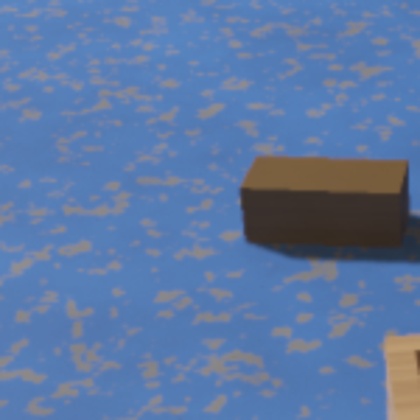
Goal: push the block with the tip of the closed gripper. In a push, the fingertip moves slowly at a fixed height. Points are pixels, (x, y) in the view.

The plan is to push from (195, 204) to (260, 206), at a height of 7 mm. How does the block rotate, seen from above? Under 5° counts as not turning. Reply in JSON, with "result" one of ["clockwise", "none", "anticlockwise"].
{"result": "none"}
